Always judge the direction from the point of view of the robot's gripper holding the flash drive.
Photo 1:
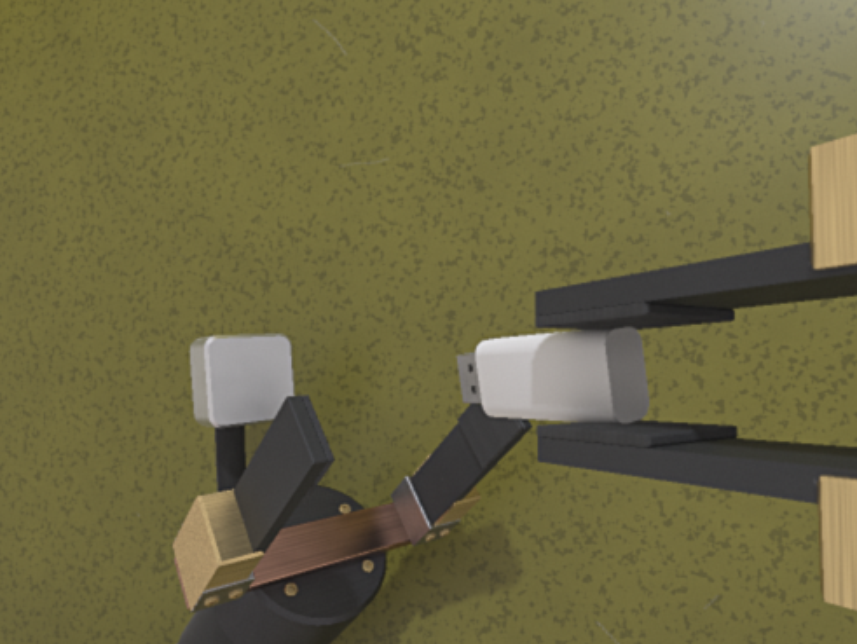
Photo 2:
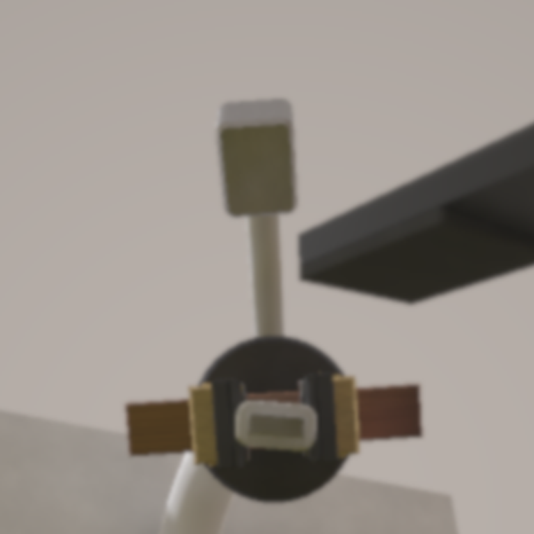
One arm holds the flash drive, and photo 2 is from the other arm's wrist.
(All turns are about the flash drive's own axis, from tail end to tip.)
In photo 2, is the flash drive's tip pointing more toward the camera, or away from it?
Toward

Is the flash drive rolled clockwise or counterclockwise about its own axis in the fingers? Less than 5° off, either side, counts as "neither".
Counterclockwise

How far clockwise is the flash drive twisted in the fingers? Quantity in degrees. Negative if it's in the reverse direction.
-9
